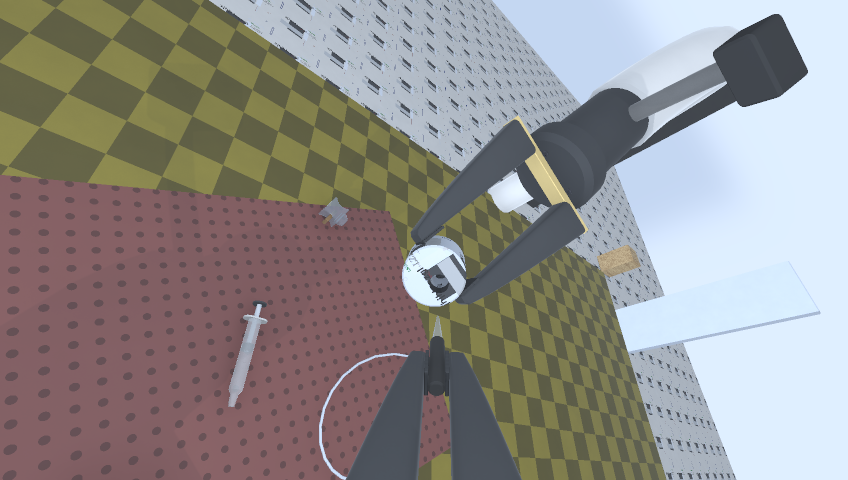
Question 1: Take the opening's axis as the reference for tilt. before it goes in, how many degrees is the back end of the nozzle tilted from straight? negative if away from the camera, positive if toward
-4°

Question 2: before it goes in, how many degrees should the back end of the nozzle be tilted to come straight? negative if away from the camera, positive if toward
+4°

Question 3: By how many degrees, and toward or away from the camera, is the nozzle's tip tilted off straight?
4 degrees, toward the camera.

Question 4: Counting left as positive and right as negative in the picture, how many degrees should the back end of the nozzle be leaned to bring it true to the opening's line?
2°

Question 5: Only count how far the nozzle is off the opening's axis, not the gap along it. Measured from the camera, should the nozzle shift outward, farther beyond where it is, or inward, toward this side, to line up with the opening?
Inward
